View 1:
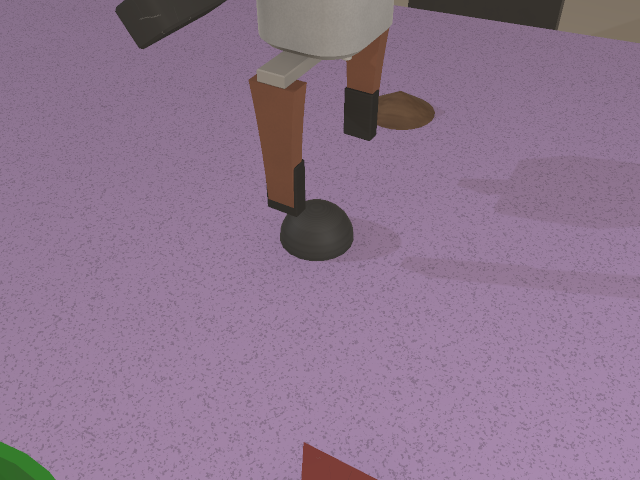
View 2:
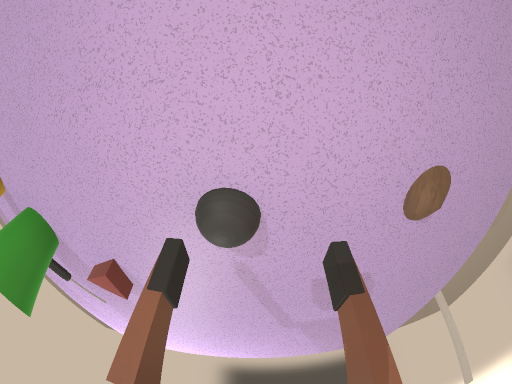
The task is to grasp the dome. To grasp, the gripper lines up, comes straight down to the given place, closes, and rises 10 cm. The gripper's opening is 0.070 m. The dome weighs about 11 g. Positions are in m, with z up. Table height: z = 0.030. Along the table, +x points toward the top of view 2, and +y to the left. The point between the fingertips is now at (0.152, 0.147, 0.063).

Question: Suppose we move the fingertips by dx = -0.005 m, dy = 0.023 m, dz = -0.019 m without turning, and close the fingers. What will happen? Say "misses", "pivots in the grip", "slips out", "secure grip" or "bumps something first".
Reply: slips out

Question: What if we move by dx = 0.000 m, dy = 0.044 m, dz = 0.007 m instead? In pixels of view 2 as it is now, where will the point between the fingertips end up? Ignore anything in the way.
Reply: (166, 260)

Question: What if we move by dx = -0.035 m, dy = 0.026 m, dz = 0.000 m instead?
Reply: (215, 286)
